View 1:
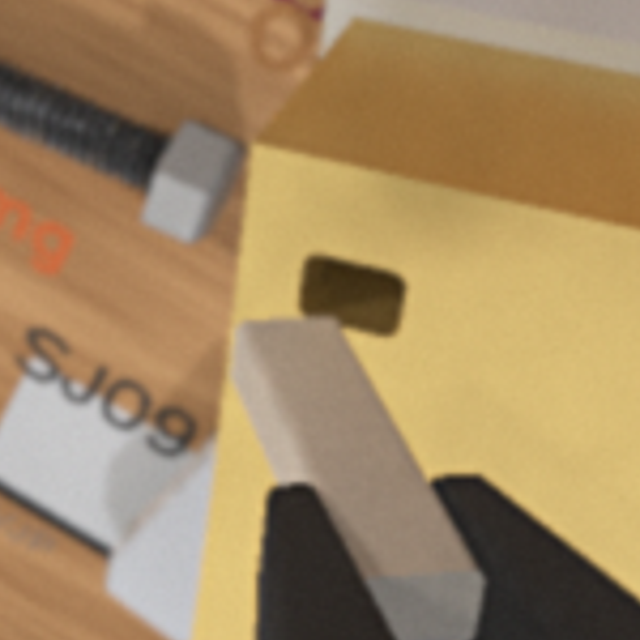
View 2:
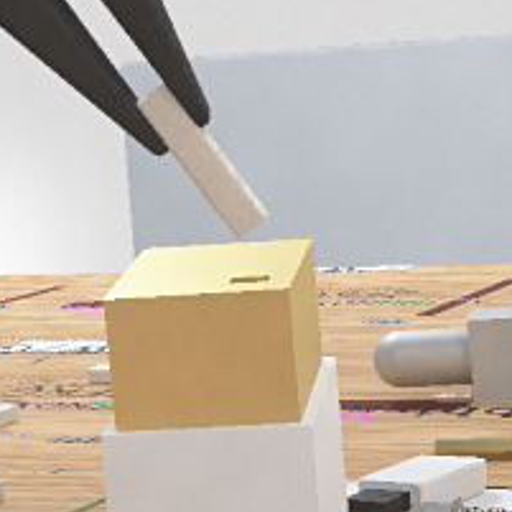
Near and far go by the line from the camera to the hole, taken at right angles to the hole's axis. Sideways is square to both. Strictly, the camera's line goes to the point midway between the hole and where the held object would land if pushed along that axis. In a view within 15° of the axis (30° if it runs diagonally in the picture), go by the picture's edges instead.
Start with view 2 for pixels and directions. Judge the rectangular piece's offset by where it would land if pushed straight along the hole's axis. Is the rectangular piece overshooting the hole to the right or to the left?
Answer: right
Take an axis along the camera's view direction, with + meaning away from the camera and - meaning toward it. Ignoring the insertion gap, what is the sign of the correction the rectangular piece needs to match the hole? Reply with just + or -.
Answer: +
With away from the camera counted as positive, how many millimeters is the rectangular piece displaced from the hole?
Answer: -1.1 mm
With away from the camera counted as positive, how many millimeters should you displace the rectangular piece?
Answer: 1.1 mm
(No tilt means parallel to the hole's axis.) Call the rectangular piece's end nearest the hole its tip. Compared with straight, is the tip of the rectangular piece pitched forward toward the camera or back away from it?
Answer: The tip is pitched back away from the camera.
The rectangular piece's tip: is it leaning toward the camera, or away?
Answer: away
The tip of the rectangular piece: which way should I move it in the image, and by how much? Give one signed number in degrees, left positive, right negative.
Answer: 31.2°
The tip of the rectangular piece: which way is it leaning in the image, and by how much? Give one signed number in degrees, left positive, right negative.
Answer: -31.2°
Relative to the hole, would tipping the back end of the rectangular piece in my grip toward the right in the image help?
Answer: Yes
